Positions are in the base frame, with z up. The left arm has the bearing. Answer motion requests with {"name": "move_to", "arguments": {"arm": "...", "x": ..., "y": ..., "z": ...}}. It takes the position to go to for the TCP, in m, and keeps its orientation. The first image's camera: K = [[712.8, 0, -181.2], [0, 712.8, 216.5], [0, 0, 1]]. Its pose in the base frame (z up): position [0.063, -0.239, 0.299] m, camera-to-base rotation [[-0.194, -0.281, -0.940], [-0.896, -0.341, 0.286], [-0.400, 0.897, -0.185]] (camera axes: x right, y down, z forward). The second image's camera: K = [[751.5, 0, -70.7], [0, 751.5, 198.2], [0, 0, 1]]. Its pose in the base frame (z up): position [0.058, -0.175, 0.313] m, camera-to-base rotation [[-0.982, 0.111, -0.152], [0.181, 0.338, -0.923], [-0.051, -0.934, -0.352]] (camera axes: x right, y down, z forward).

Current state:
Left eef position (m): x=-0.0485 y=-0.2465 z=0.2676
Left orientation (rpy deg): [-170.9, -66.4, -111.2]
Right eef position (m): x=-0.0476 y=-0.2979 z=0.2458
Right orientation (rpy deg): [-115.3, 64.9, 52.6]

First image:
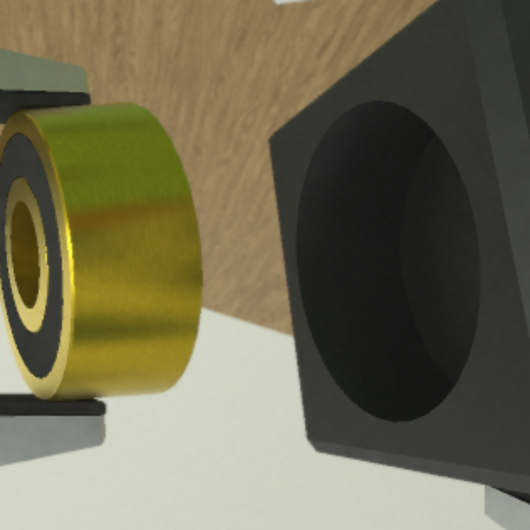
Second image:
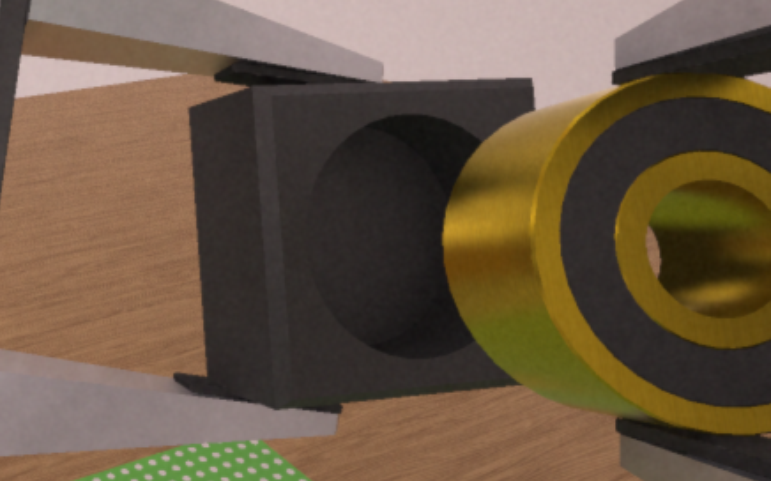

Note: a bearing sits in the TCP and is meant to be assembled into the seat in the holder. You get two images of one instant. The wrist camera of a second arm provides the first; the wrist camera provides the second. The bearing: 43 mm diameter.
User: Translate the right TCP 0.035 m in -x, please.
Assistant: {"name": "move_to", "arguments": {"arm": "right", "x": -0.0826, "y": -0.2979, "z": 0.2458}}
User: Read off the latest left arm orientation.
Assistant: [-170.9, -66.4, -111.2]
